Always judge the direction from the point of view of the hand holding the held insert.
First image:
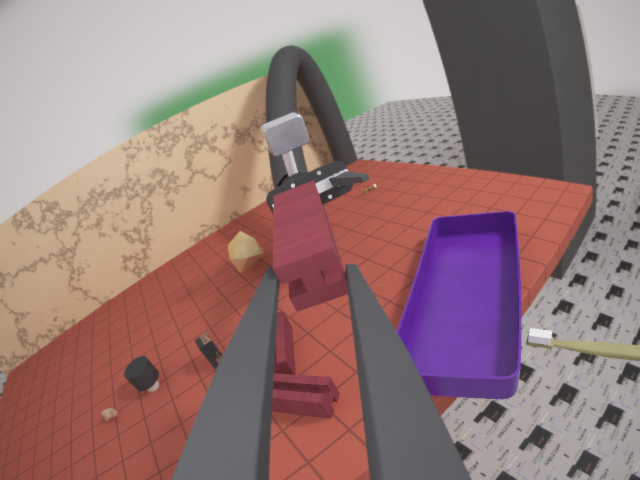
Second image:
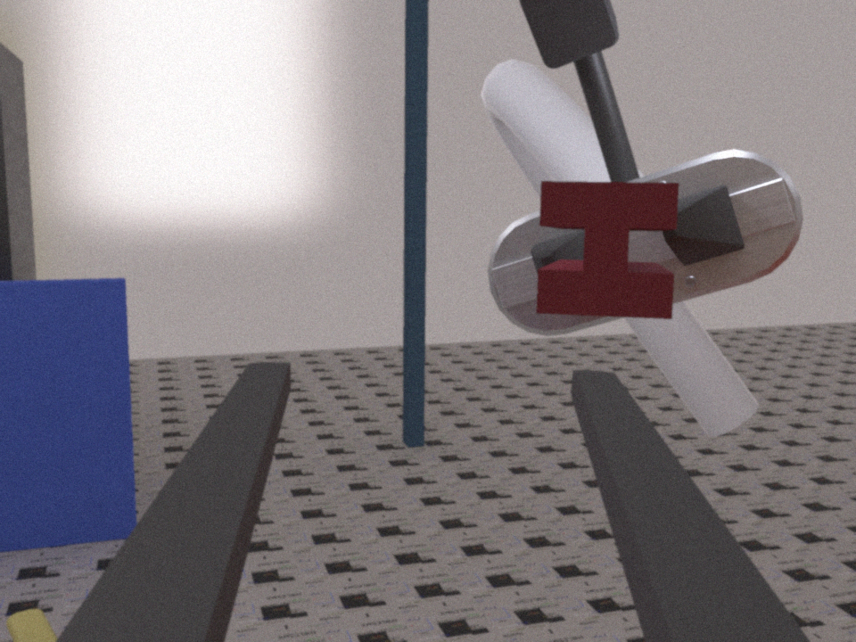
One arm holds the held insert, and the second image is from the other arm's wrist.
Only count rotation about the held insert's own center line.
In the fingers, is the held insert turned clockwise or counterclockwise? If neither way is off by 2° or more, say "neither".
Counterclockwise
